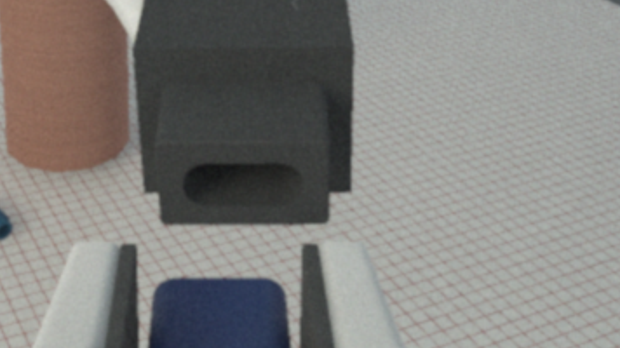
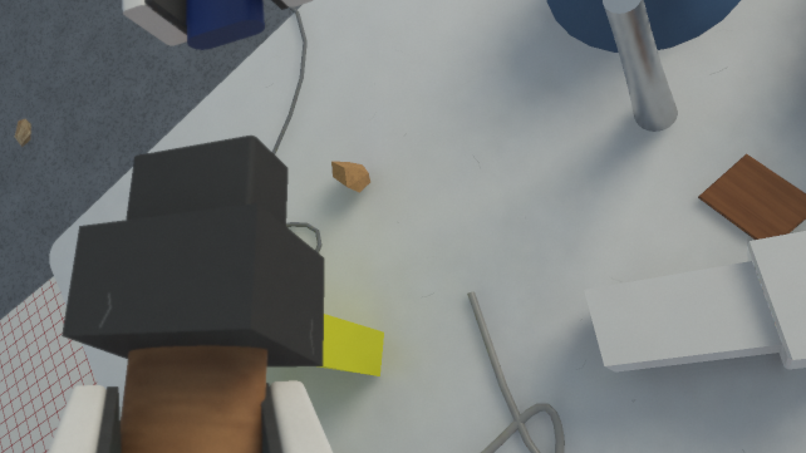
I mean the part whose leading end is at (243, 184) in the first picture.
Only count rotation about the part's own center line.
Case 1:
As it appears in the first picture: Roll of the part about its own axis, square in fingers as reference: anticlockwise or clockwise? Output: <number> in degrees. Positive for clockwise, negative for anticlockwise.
30

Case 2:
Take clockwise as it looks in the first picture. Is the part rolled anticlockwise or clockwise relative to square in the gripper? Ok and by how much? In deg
30° clockwise

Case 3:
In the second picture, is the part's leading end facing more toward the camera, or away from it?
Away

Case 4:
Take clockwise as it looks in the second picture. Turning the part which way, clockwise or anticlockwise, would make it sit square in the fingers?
Clockwise
